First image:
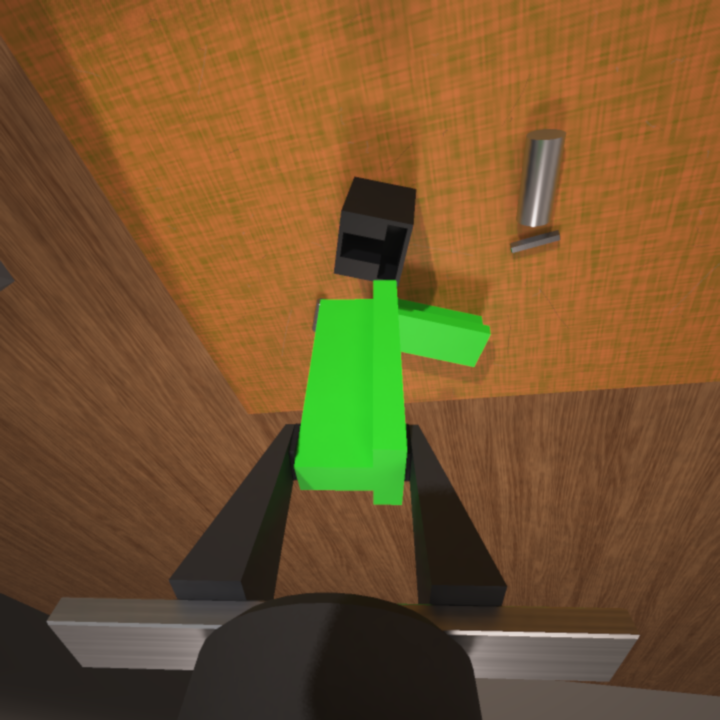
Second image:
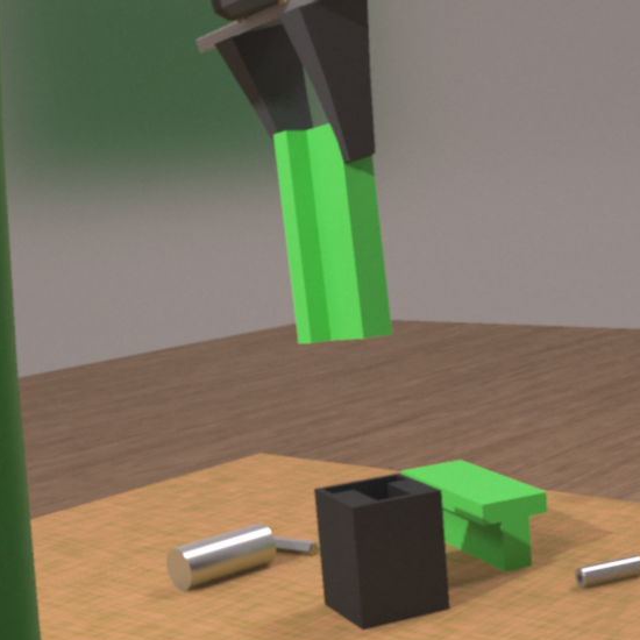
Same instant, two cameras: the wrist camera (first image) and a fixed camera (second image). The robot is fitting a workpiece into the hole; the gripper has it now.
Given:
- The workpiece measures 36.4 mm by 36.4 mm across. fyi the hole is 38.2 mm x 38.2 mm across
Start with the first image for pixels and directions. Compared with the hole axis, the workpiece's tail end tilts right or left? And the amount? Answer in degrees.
6° right
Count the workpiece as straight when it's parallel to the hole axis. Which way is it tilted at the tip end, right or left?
left
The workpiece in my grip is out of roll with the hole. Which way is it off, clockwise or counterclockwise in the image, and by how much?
Counterclockwise, by 10°.
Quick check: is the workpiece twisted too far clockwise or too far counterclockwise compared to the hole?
counterclockwise
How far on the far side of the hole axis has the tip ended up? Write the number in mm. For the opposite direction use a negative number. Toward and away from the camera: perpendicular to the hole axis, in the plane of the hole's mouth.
-4.5
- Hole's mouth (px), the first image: (371, 250)
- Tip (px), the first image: (358, 311)
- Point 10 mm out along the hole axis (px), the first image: (369, 258)
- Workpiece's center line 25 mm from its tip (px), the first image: (356, 345)
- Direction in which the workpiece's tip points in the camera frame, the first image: [0.03, -0.70, 0.71]
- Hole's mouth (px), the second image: (376, 489)
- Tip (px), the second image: (354, 337)
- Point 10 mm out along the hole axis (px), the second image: (375, 468)
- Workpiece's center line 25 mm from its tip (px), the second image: (348, 281)
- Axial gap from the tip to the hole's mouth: 70.3 mm
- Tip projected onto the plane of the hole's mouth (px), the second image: (367, 490)
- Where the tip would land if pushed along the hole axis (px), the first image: (373, 244)
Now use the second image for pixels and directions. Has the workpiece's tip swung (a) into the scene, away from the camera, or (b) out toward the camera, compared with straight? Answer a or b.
b
